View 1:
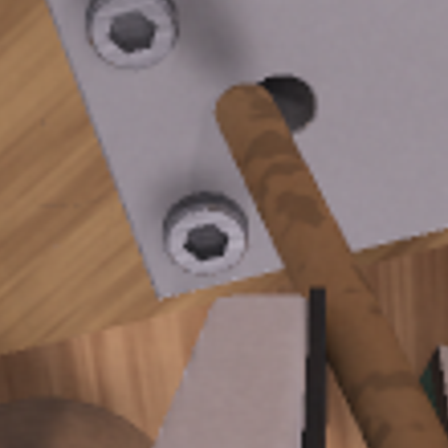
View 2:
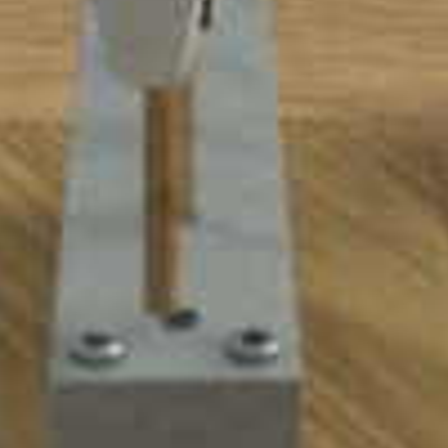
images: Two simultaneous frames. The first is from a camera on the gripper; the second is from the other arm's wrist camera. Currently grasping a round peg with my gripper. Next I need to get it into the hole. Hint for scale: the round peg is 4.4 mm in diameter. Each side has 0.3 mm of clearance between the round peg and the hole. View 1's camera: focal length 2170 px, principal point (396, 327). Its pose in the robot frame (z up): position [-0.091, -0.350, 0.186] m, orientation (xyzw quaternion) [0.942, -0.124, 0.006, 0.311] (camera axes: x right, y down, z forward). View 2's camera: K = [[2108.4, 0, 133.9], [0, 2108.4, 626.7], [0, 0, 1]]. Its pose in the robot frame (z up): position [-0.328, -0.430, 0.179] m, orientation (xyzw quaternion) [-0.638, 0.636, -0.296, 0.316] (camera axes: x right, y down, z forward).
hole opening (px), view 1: (282, 105)
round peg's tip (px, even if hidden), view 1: (242, 106)
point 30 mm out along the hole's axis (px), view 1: (304, 349)
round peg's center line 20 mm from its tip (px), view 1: (312, 248)
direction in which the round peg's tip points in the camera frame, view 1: [-0.28, -0.54, 0.80]
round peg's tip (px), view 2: (161, 312)
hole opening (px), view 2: (178, 318)
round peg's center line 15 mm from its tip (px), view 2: (161, 189)
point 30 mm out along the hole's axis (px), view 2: (175, 85)
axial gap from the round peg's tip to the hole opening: 2.2 mm
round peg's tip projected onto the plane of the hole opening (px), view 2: (162, 328)
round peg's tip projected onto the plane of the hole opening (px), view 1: (241, 91)
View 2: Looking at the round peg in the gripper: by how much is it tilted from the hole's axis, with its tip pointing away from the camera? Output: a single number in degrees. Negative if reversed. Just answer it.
-11
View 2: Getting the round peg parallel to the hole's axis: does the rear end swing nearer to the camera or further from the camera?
nearer
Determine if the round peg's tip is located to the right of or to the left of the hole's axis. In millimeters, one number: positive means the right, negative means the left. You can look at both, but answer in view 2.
-2.0
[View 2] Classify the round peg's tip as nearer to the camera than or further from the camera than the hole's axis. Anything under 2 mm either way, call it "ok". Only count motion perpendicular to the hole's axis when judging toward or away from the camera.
nearer
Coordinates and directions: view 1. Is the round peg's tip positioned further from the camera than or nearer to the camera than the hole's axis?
nearer
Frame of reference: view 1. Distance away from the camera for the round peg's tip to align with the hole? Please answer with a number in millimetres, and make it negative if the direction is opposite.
1.4
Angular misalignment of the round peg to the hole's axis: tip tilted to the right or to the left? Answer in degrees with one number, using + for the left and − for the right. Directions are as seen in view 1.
11
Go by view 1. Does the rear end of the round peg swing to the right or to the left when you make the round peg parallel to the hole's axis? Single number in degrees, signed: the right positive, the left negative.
-11
